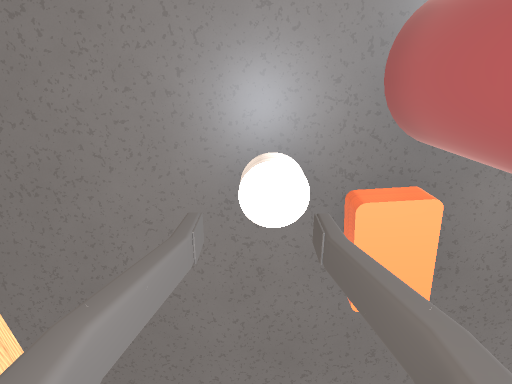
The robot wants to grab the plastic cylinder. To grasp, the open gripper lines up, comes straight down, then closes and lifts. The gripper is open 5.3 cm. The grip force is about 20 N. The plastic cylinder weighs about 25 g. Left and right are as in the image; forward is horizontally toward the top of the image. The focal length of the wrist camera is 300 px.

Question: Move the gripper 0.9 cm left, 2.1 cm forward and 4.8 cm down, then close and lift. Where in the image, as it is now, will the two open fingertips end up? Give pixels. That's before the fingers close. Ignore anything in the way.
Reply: (200, 161) and (286, 162)

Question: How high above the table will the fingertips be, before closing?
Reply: 0.3 cm

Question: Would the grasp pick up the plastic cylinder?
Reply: No
